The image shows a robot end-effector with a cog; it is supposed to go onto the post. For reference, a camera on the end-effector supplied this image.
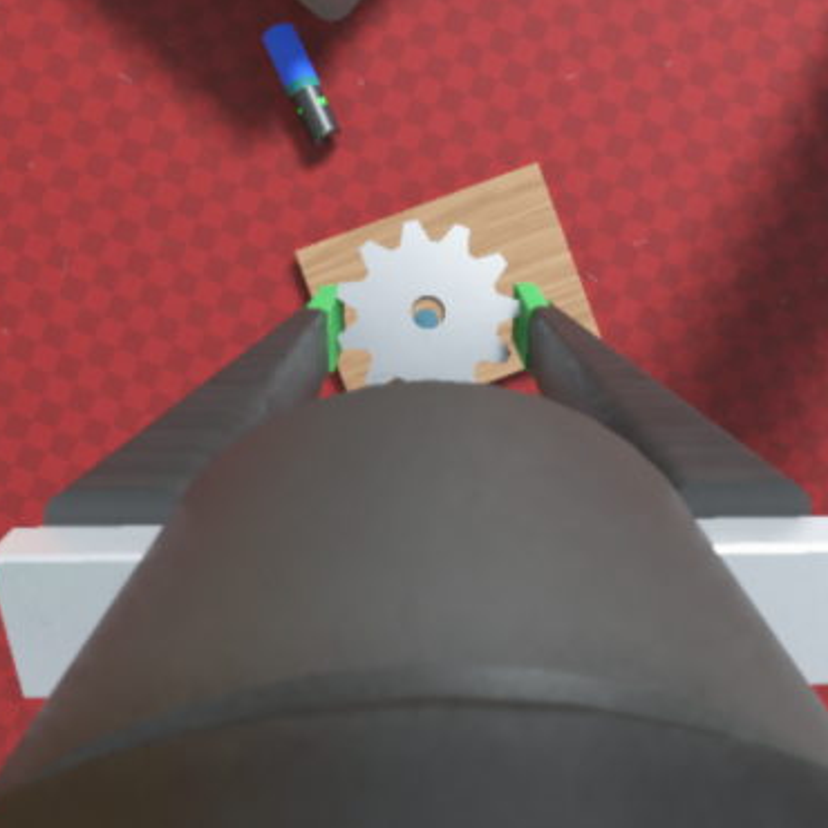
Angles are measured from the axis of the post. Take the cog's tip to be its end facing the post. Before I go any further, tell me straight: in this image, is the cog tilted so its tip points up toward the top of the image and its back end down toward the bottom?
No

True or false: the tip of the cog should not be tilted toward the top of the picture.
False

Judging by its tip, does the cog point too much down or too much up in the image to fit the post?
down

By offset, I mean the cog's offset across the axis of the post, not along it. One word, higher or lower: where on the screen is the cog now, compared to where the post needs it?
higher
